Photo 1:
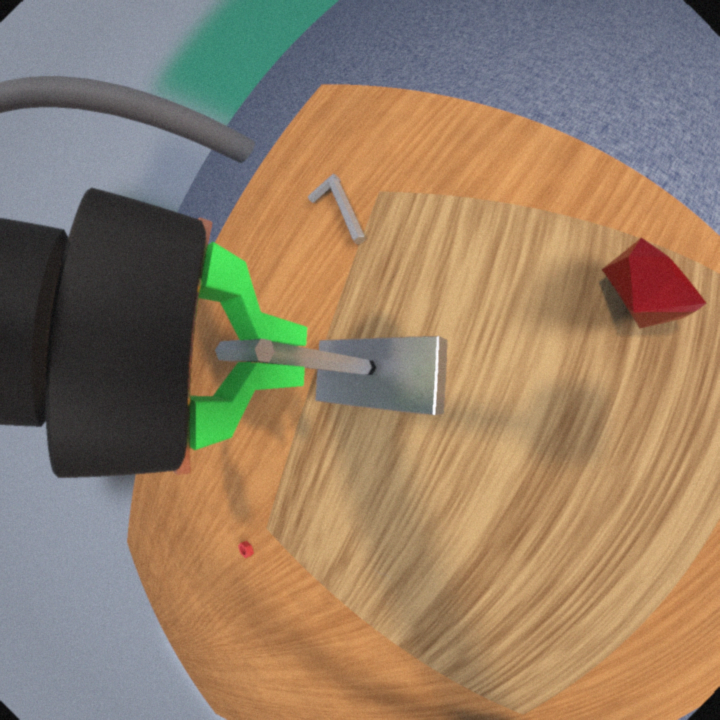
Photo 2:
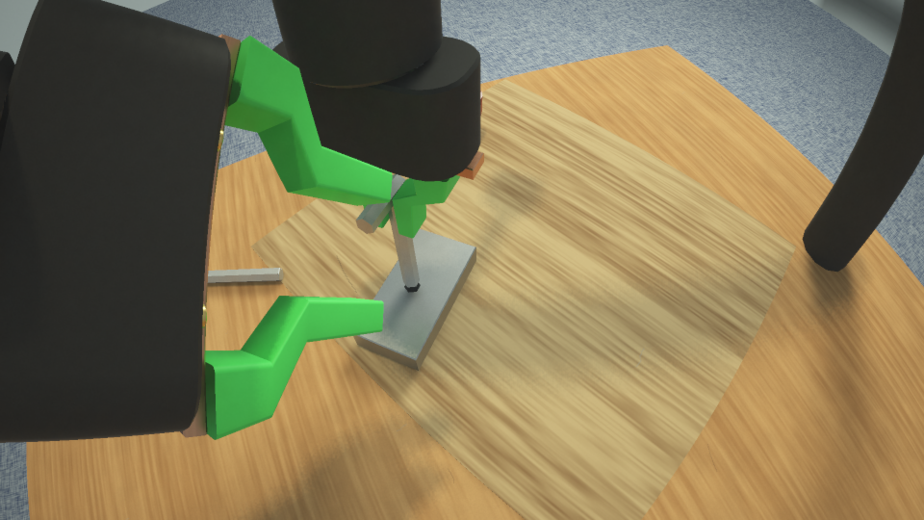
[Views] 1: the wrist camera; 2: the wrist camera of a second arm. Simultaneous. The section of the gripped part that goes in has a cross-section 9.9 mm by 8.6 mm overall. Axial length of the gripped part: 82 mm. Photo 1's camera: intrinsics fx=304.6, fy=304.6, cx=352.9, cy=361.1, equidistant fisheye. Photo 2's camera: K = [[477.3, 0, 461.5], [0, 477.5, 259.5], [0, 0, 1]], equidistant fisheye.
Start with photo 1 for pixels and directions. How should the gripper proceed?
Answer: It's lined up and straight, so push it straight in.
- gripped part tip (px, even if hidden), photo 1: (364, 367)
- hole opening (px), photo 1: (369, 367)
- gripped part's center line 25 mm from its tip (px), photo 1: (338, 363)
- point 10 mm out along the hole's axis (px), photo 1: (359, 366)
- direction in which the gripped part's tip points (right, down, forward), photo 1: [0.58, 0.10, 0.81]
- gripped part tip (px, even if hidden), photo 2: (411, 281)
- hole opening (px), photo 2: (412, 286)
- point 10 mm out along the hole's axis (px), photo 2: (410, 276)
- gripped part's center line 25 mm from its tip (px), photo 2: (406, 255)
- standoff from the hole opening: 5 mm
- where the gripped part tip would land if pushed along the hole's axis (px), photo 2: (412, 286)
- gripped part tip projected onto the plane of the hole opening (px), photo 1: (369, 367)
